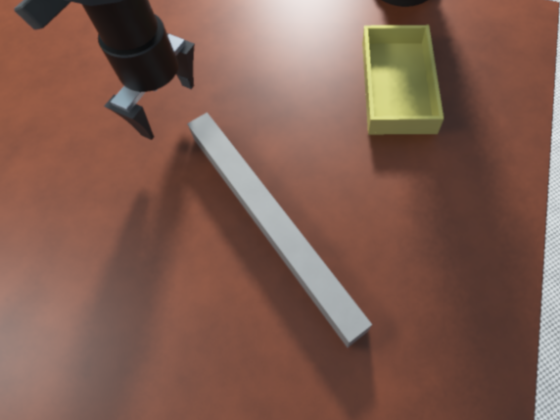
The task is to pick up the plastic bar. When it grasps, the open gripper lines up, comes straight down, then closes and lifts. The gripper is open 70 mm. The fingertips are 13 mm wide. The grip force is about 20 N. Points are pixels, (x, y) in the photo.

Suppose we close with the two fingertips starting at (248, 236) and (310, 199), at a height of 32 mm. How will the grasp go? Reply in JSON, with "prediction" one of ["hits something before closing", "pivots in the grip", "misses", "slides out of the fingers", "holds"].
{"prediction": "misses"}
